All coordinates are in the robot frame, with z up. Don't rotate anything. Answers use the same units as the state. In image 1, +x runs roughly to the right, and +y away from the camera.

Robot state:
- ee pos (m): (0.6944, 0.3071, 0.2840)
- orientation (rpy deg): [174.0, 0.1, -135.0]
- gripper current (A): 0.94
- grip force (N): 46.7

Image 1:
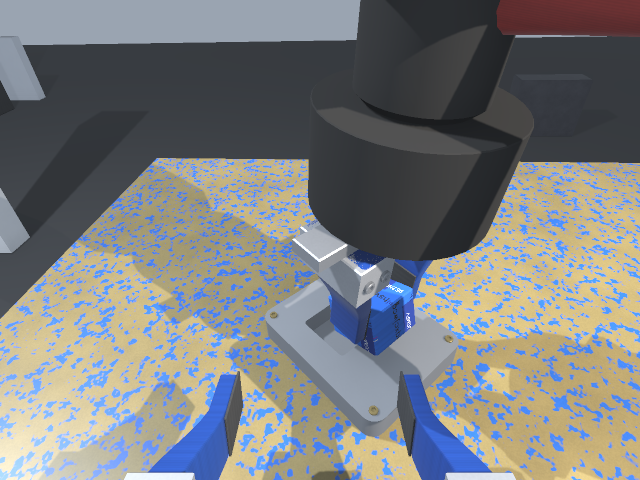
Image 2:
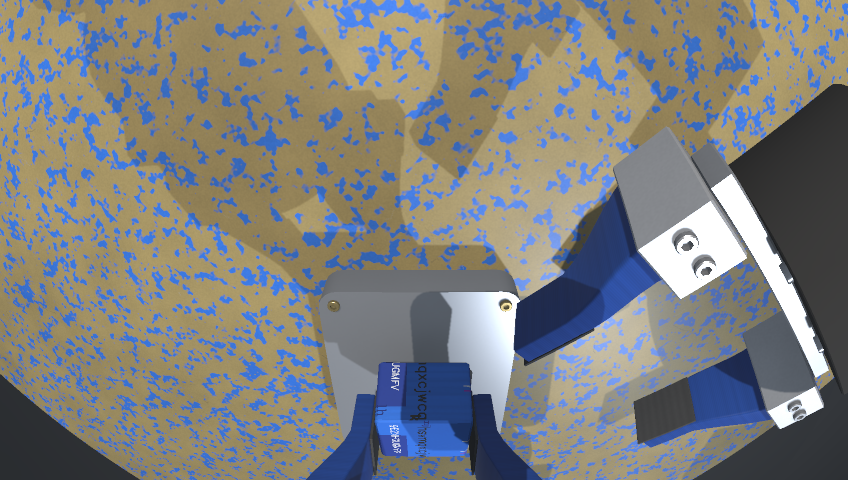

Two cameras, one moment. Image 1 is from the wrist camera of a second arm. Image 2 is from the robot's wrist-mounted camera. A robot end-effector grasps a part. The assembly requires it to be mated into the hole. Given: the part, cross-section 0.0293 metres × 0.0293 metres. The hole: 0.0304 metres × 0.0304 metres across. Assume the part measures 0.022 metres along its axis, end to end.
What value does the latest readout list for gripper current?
0.94 A

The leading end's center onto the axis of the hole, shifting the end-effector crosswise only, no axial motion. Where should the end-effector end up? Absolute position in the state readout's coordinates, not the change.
(0.6783, 0.3190, 0.2840)

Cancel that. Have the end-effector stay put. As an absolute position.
(0.6944, 0.3071, 0.2840)
